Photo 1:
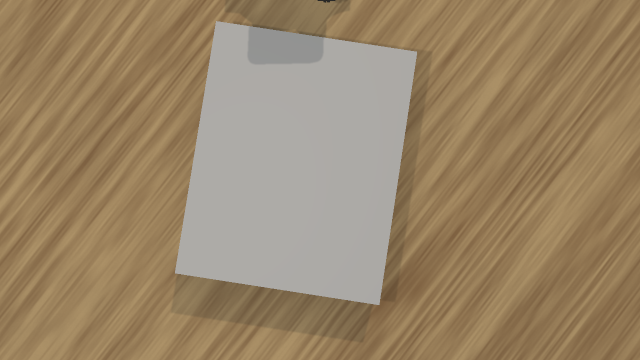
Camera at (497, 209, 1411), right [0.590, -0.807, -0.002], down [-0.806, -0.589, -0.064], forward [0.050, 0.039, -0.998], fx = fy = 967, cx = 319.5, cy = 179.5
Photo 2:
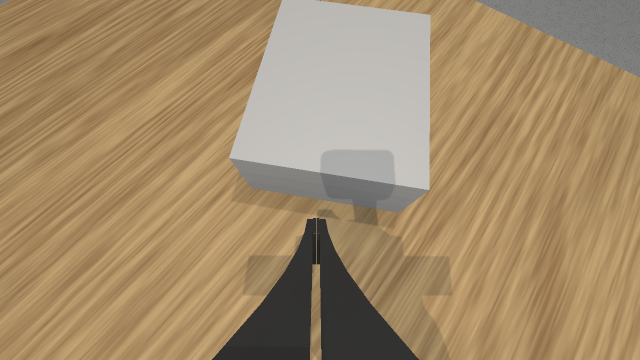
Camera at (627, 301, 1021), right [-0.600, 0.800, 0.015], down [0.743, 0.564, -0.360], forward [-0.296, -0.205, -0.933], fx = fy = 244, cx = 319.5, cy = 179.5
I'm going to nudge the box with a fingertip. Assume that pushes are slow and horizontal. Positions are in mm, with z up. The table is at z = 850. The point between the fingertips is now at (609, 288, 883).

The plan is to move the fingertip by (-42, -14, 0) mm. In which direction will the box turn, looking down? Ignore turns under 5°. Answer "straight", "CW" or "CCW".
straight
